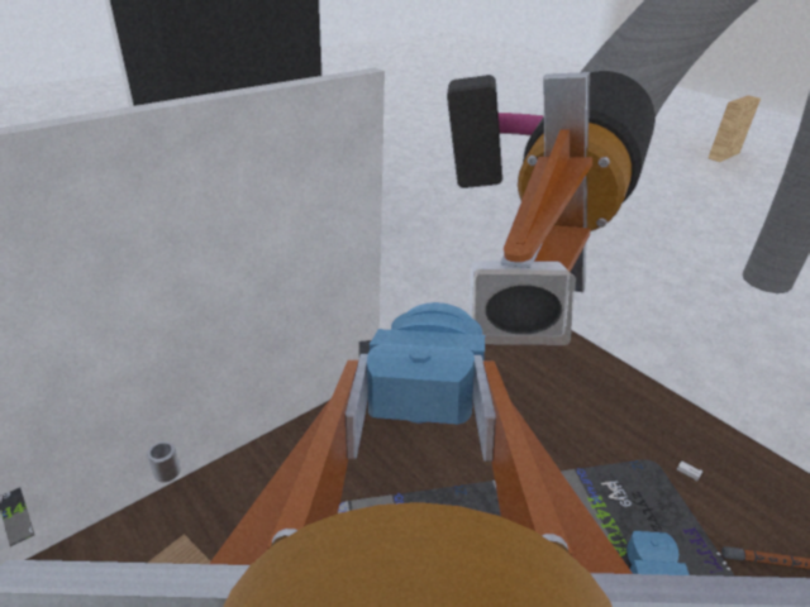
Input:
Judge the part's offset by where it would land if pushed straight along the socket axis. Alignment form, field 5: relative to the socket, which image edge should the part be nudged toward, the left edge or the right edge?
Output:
Right edge
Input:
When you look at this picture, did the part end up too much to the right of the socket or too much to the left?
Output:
left
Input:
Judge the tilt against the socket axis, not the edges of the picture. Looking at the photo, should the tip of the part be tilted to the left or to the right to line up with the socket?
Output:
To the left.
